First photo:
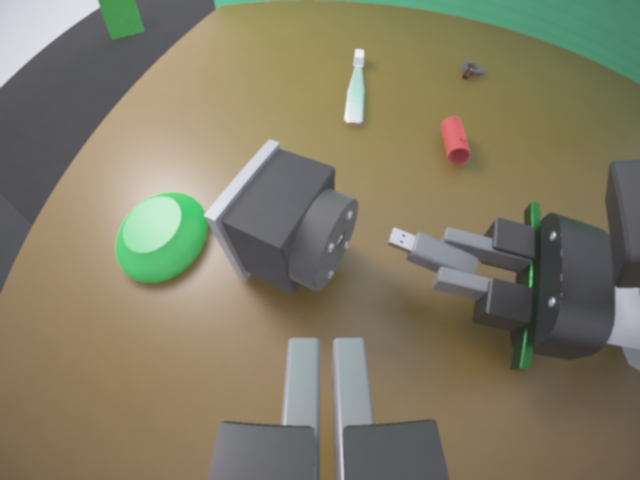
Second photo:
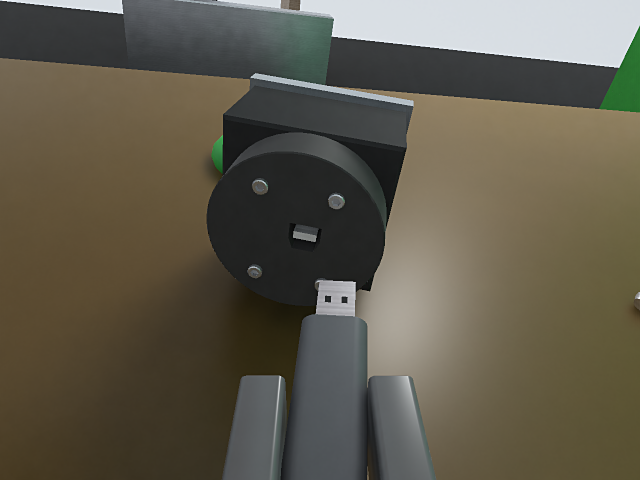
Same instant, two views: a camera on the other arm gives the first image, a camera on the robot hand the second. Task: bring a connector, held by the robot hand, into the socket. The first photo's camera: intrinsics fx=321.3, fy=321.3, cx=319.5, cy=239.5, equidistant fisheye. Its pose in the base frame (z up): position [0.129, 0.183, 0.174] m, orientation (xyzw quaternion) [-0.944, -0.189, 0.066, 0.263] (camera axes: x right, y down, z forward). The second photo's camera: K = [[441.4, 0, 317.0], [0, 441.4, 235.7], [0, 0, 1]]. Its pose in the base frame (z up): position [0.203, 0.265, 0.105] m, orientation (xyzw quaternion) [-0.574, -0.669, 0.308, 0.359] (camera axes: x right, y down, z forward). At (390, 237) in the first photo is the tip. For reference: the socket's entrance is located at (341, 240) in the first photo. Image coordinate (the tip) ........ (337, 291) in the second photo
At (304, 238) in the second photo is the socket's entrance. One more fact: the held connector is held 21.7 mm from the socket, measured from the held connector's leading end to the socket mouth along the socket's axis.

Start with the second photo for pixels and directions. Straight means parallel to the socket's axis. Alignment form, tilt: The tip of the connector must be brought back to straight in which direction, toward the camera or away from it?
The tip must be brought back 6° away from the camera.

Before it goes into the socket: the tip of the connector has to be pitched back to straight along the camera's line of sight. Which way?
Away from the lens
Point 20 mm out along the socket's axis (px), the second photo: (288, 284)
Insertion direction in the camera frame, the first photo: [-0.89, -0.38, 0.26]

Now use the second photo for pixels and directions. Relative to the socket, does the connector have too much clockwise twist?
No.

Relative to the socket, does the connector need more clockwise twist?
Yes.
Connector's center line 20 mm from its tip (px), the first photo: (426, 252)
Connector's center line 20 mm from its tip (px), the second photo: (332, 368)

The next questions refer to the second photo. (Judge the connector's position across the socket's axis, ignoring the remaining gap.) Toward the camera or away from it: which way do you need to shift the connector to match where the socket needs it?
Away
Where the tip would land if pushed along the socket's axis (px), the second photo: (347, 239)
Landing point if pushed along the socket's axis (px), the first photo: (350, 221)
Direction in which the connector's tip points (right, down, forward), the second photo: [0.09, -0.64, 0.76]
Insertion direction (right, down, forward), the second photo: [0.16, -0.53, 0.83]

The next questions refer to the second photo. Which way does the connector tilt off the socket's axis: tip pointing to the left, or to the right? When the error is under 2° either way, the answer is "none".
Left
